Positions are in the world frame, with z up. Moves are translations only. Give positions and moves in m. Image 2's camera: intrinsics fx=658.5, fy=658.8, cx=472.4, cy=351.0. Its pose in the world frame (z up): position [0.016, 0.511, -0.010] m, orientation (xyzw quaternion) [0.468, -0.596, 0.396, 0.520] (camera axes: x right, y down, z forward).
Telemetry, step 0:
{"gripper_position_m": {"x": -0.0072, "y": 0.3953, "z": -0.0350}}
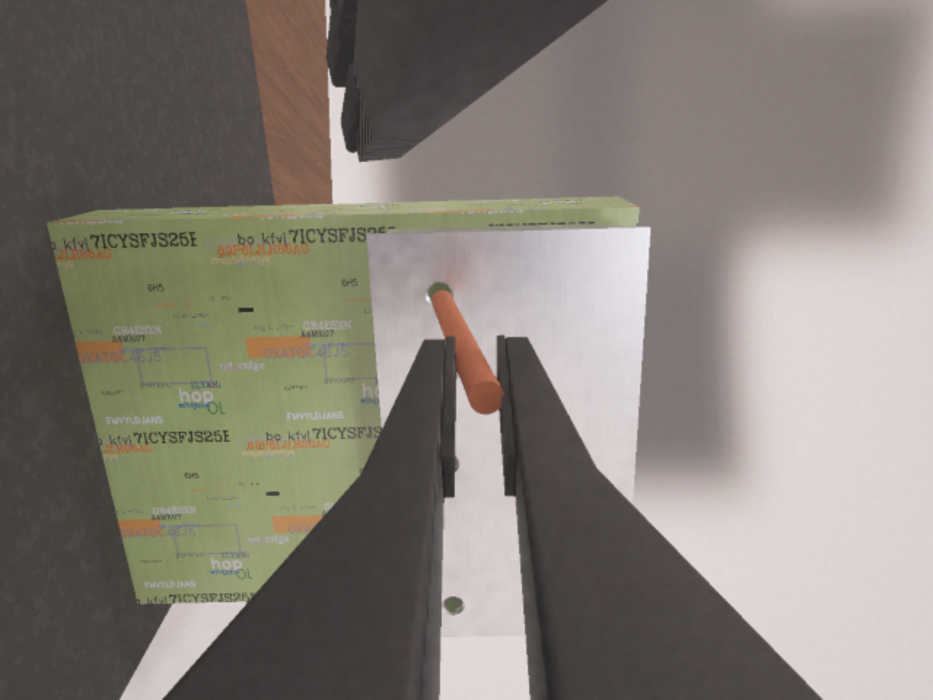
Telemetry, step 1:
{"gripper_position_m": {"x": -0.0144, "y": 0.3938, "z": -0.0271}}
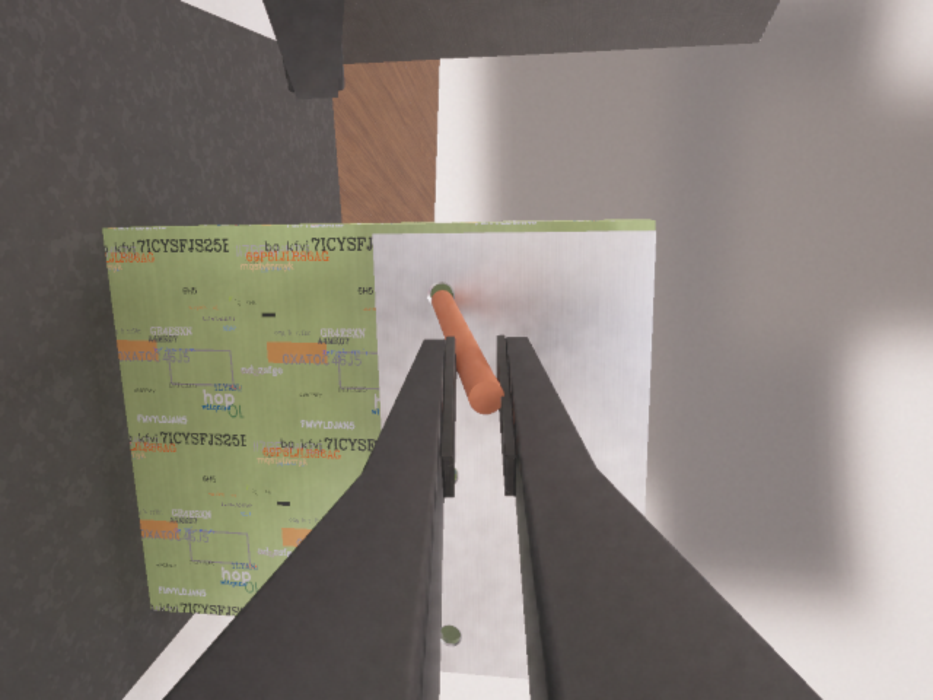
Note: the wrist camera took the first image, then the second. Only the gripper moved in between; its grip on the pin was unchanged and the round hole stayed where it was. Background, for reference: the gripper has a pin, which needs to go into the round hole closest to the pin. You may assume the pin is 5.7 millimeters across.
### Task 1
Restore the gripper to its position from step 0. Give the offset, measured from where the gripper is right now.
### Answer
{"x": 0.0072, "y": 0.0015, "z": -0.0079}
